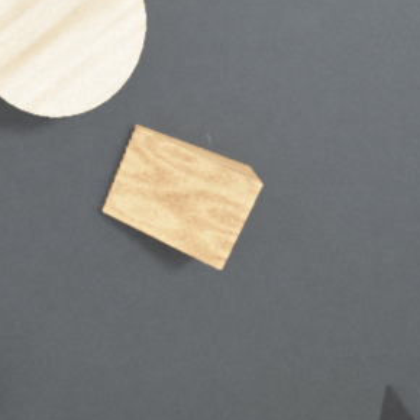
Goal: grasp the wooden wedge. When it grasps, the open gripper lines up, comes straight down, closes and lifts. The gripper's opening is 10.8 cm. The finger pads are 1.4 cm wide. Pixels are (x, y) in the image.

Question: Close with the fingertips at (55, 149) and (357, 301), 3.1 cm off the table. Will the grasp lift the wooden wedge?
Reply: No
